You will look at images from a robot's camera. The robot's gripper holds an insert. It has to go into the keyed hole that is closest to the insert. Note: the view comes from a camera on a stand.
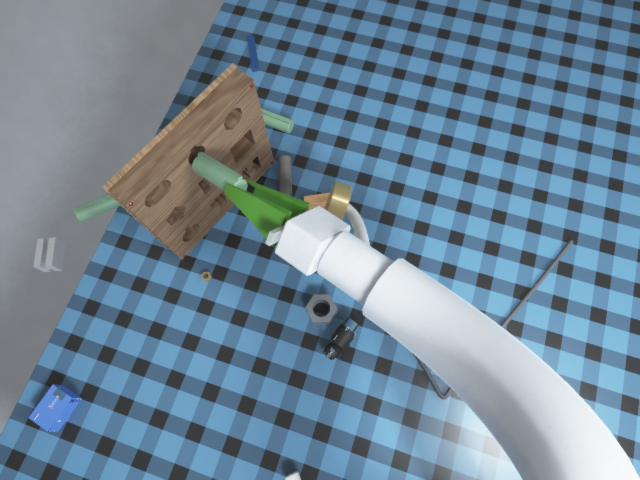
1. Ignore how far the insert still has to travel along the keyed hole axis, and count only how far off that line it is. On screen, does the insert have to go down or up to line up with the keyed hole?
Up
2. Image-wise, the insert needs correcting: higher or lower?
Higher
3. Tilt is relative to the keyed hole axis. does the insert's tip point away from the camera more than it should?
yes
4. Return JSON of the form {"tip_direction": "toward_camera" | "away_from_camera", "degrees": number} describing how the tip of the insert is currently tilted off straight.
{"tip_direction": "away_from_camera", "degrees": 14}
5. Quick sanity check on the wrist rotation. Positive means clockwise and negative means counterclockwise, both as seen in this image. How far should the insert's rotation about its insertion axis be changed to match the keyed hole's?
-33°
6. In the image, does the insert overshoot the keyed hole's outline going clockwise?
Yes.
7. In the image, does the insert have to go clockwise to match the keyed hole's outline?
No.
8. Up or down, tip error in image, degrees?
Down 4°
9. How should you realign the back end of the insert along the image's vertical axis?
Tilt it down
